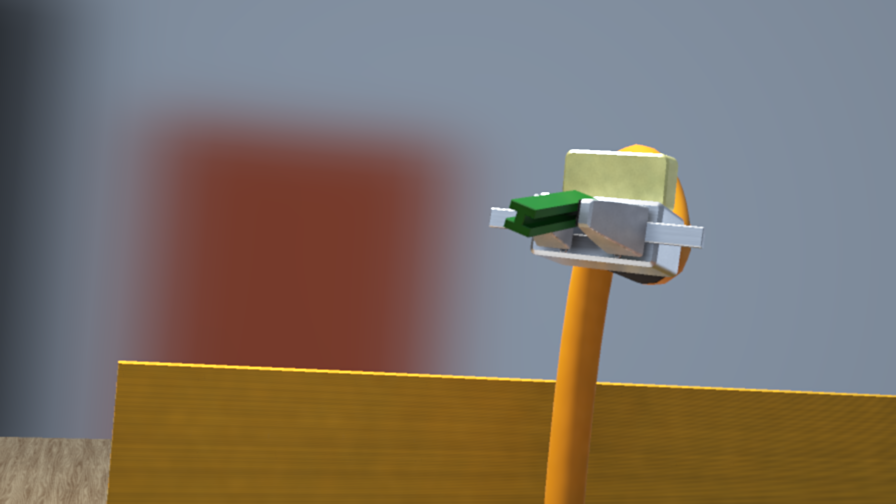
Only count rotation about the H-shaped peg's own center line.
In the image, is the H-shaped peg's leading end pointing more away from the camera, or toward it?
toward
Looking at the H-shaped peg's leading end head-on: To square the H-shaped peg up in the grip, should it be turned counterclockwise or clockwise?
counterclockwise
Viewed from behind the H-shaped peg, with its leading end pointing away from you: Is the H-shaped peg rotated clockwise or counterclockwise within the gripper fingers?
counterclockwise
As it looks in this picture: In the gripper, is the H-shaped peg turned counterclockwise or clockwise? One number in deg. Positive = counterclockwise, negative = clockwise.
-15
